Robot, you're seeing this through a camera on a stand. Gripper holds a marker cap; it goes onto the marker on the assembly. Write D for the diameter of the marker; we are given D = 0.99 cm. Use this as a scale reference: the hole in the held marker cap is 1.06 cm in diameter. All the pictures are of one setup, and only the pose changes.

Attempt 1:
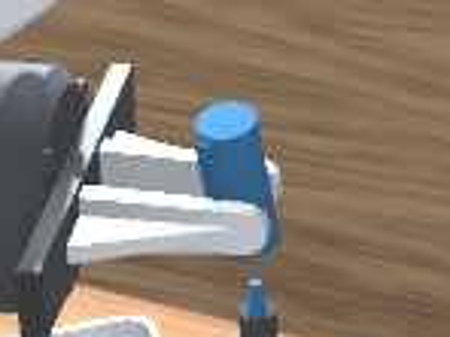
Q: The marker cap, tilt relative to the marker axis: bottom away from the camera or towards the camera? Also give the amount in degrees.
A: Away, 5 degrees
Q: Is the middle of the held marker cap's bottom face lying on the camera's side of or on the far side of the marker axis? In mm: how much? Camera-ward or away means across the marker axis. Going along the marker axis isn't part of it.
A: Camera's side, 0.1 mm
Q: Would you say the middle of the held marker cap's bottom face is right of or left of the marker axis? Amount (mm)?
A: Left, 0.2 mm
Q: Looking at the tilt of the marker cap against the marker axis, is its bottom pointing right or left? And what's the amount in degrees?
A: Right, 6 degrees
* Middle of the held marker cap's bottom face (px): (251, 241)
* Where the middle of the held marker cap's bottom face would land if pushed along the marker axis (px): (254, 282)

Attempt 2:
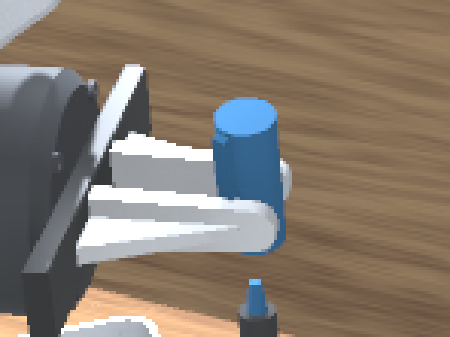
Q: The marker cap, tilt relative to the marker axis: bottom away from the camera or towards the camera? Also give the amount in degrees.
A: Away, 6 degrees
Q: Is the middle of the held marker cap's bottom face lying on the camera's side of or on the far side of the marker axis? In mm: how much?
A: Far side, 1.4 mm
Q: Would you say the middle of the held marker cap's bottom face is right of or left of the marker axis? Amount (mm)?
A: Right, 1.2 mm
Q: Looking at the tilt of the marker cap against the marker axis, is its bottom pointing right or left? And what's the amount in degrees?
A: Right, 1 degree
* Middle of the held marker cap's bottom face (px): (257, 237)
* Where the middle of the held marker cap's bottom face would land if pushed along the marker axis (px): (259, 278)

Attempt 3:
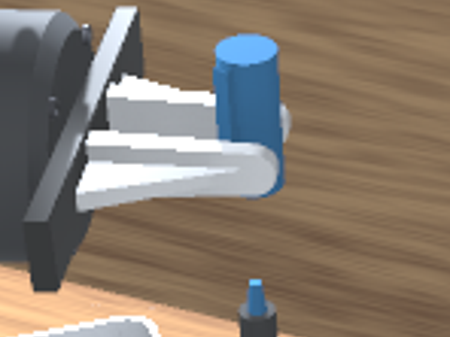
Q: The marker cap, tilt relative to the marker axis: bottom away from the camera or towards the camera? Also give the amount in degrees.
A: 0 degrees
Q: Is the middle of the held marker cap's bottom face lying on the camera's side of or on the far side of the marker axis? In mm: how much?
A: Far side, 4.5 mm
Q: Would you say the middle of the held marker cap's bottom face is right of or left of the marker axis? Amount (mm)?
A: Right, 1.6 mm
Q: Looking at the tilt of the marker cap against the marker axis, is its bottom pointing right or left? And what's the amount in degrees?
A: 0 degrees
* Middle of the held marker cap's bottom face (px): (255, 182)
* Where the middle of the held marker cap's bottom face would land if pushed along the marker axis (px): (261, 271)

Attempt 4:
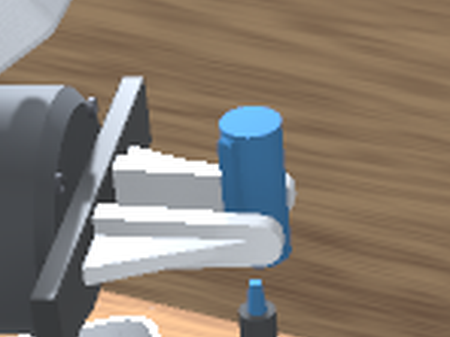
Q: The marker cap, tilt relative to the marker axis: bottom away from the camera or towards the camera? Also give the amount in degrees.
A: Towards, 1 degree
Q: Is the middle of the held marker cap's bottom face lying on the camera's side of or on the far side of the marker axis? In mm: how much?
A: Camera's side, 3.2 mm
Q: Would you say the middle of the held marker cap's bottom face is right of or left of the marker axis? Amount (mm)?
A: Right, 2.0 mm
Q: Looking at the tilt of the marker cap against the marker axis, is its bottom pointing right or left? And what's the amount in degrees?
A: Right, 1 degree
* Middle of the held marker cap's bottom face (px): (261, 252)
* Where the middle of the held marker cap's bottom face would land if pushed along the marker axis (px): (264, 289)

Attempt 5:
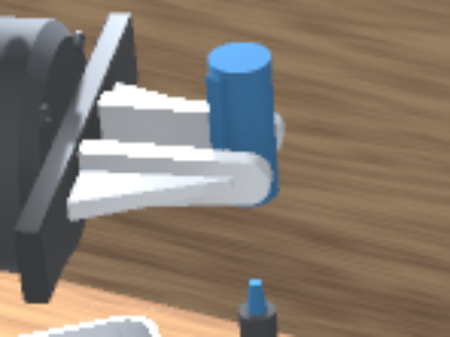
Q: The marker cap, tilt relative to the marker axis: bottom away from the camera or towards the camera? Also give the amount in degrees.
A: 0 degrees
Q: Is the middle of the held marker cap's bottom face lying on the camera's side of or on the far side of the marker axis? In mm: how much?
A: 0.0 mm
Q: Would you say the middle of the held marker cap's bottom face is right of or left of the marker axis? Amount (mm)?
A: 0.0 mm
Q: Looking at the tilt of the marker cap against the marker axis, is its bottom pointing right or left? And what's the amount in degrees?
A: 0 degrees
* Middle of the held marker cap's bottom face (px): (248, 191)
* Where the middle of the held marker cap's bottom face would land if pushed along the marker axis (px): (255, 282)

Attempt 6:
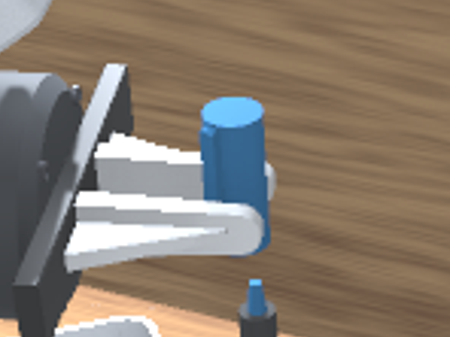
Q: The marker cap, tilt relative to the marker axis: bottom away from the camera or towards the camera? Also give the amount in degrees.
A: Towards, 1 degree
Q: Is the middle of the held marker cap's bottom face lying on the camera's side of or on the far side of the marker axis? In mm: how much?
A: Far side, 4.8 mm
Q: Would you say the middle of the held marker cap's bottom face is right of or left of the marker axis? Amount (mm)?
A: Left, 2.6 mm
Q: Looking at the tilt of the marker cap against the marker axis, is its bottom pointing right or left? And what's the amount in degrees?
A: 0 degrees
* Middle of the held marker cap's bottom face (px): (241, 241)
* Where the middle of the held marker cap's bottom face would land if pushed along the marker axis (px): (243, 272)
